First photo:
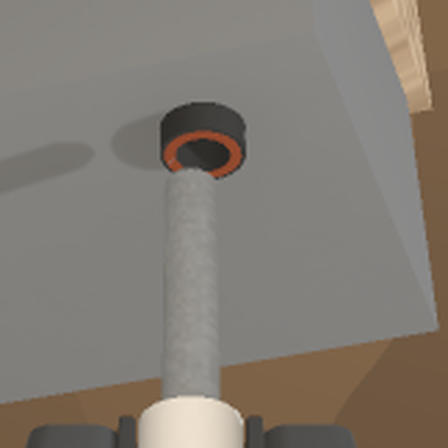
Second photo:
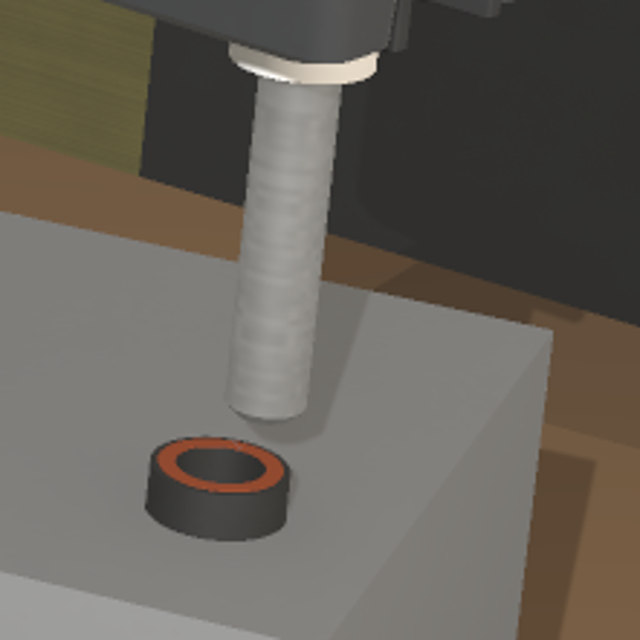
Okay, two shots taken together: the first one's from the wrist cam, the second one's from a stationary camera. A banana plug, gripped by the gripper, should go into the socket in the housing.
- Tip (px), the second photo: [264, 413]
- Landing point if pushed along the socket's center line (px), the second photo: [257, 470]
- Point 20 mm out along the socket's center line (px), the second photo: [262, 74]
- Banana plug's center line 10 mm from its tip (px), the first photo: [190, 306]
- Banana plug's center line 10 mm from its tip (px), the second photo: [285, 218]
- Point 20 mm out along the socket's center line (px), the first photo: [204, 420]
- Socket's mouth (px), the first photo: [202, 155]
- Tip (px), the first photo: [190, 177]
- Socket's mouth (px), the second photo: [220, 465]
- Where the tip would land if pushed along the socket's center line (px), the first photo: [190, 143]

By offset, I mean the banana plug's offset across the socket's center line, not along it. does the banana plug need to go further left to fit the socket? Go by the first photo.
no

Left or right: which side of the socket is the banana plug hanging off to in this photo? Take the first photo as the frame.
left

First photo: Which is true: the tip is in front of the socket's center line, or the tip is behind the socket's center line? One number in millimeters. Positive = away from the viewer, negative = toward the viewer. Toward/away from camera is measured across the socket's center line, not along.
-1.6

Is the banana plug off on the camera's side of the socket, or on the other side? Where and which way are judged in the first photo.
the camera's side
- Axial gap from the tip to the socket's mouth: 3.0 mm
